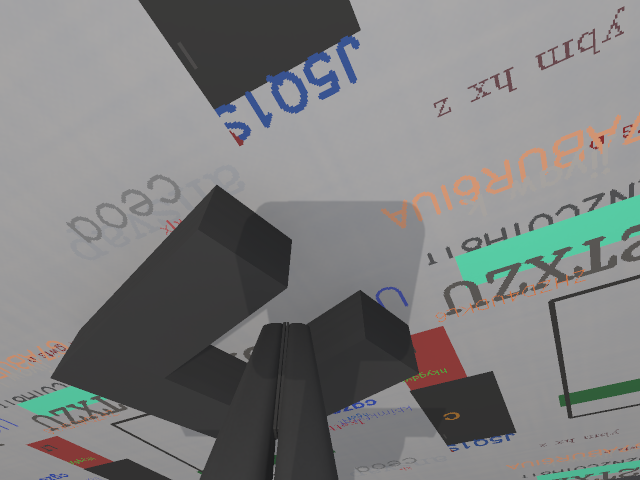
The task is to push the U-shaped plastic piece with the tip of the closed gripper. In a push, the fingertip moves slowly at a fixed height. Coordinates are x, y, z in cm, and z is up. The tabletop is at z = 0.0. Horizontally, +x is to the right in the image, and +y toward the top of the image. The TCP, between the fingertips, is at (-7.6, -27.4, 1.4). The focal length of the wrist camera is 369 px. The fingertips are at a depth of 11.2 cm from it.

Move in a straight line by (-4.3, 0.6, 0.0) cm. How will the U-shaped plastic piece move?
It slides, and turns counterclockwise by about 30° (seen from above).

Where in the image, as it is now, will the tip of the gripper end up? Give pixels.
(137, 314)

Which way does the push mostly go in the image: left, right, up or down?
left

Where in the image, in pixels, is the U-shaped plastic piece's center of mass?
(230, 355)

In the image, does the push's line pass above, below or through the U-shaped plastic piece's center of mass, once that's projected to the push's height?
Above it
